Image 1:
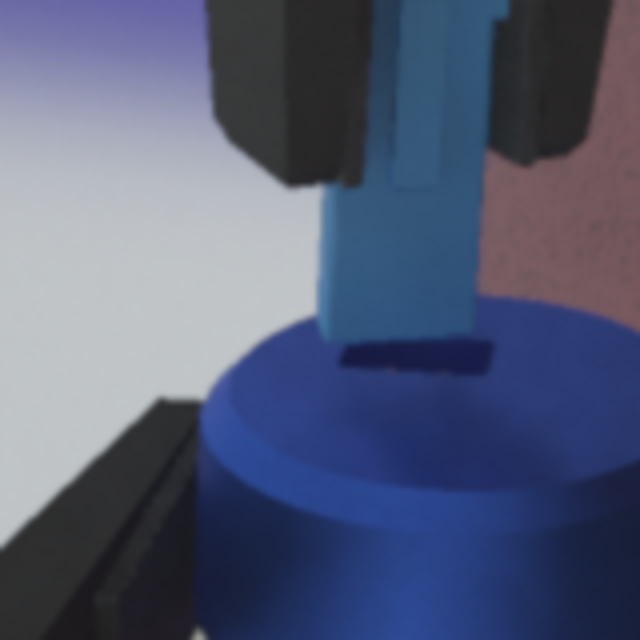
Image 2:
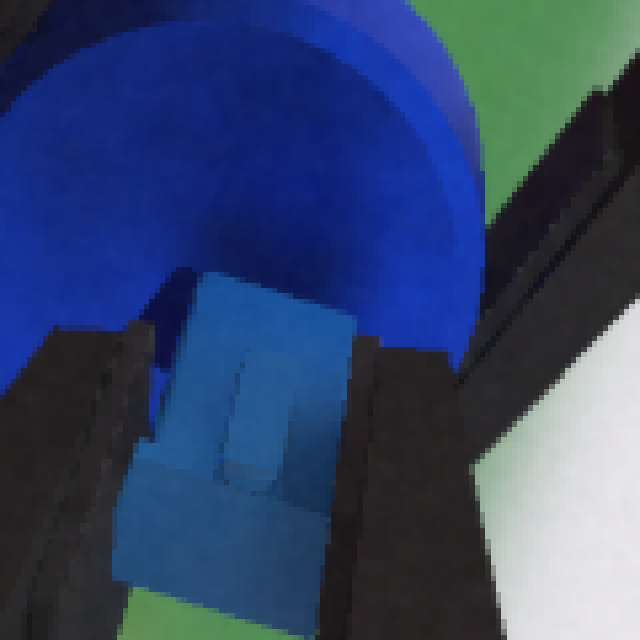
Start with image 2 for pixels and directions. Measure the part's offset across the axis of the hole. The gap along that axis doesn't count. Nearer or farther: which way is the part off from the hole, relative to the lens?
Nearer
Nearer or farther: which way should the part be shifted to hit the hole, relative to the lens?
Farther
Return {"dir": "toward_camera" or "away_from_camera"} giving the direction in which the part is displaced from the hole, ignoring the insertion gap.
{"dir": "toward_camera"}
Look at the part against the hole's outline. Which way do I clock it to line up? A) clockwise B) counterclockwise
A
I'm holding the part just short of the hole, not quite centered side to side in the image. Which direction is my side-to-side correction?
Leftward.
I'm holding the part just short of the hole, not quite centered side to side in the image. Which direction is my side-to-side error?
Rightward.
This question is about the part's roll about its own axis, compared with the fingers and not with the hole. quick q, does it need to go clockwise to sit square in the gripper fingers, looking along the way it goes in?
no
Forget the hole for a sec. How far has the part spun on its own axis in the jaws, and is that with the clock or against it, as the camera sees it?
15 degrees with the clock
